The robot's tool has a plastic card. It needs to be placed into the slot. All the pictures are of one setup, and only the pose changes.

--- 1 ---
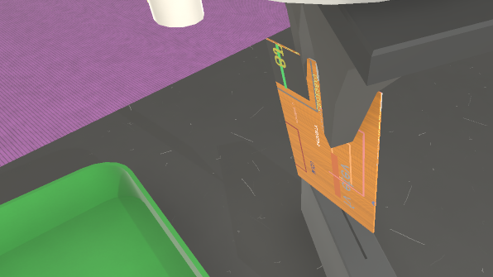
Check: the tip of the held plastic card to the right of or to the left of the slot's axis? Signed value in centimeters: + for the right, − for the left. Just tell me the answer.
-0.7

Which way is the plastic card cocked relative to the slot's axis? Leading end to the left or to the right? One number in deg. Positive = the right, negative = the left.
7.5

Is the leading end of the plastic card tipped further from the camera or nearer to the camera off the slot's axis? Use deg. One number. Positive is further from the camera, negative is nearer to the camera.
4.7

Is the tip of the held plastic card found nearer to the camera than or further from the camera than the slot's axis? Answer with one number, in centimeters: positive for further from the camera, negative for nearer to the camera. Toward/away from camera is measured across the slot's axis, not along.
-0.1
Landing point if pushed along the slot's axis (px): (331, 214)

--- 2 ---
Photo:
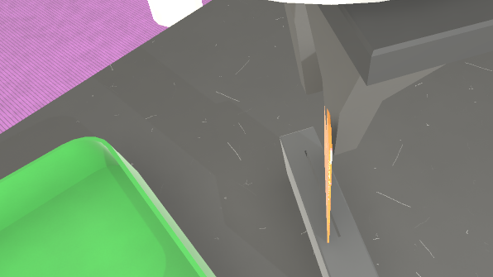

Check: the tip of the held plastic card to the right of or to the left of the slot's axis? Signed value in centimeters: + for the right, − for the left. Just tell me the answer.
0.3

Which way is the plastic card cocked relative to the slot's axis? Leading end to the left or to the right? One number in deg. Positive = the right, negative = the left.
0.0

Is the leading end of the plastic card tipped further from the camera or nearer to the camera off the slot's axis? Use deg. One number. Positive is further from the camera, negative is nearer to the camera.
0.0

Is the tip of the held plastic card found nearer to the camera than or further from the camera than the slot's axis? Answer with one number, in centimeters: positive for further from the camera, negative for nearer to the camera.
-0.2
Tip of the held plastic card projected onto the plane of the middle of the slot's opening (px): (326, 192)

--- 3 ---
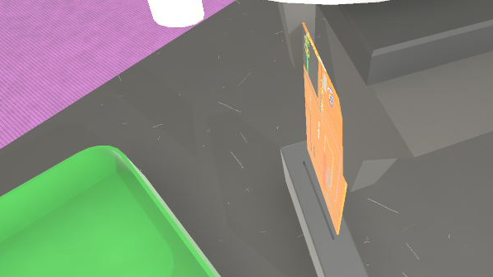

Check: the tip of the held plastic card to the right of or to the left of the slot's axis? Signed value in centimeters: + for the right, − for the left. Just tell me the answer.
0.2

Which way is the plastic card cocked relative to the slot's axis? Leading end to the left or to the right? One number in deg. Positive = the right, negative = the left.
0.0

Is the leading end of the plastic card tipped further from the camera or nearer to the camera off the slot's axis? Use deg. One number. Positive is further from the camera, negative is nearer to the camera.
0.0

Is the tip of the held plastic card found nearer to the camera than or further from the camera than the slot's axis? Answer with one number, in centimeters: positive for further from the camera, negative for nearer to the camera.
-0.4
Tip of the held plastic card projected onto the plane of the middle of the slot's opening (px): (321, 203)

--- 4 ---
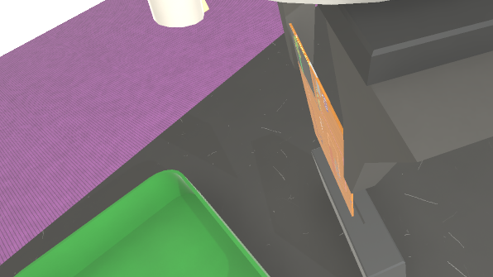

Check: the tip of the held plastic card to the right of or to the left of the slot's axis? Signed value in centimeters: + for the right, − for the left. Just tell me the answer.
-0.5

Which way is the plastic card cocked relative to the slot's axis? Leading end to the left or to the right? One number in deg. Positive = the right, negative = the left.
-3.1

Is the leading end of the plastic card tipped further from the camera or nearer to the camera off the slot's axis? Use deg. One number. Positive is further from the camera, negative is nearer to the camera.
16.3

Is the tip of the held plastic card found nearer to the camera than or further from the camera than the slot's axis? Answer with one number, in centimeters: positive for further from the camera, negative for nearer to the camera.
-0.7
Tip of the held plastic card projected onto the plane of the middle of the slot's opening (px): (341, 198)

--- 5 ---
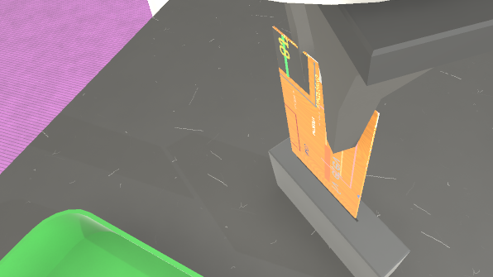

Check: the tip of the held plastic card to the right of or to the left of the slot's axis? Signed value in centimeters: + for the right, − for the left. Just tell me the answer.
-0.2

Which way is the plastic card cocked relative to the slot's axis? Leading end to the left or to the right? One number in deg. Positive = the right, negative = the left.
0.0

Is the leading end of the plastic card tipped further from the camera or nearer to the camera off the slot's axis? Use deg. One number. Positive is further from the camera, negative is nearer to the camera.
0.0

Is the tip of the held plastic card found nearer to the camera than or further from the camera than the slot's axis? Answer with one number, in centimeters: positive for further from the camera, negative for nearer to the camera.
-0.2
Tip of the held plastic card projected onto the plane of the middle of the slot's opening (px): (322, 190)

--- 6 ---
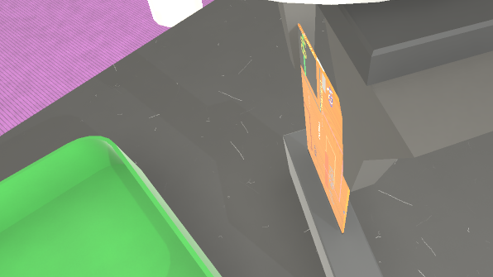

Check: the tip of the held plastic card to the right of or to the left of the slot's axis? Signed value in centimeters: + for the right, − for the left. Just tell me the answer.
0.0

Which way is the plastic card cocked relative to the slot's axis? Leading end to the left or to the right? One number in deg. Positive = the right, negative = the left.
0.0

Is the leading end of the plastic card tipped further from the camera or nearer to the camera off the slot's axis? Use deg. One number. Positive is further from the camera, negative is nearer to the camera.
0.0

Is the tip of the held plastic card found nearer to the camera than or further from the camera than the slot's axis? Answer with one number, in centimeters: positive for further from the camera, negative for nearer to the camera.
0.0
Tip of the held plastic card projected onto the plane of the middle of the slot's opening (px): (324, 188)

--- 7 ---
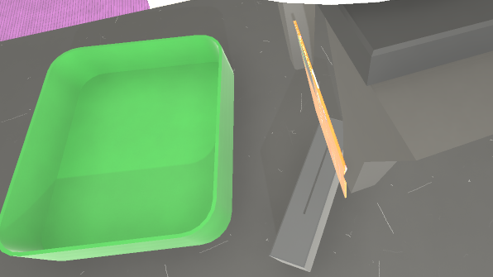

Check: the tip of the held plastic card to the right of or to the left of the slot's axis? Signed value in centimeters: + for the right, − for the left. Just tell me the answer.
0.9

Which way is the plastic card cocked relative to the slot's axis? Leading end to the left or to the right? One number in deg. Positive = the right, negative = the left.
2.7

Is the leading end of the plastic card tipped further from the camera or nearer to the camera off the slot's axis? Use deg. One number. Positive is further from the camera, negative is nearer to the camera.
9.1

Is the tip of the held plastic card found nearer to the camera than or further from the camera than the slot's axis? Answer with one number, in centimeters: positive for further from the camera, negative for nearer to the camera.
0.2
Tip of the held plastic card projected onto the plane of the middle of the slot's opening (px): (331, 169)

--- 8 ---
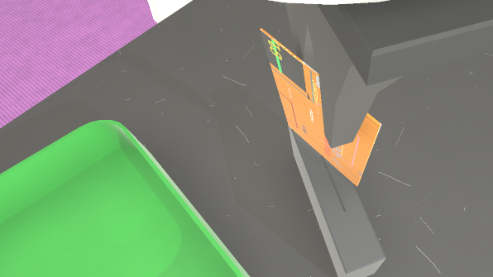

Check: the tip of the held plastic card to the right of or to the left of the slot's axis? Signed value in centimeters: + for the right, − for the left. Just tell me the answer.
-0.3

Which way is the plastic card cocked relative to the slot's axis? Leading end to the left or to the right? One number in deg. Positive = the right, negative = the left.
0.6

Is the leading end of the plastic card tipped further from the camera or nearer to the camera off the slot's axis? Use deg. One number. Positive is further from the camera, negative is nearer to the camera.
10.7

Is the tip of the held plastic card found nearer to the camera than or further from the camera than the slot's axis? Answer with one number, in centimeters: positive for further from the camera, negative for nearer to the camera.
0.7
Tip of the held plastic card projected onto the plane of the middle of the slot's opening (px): (322, 158)
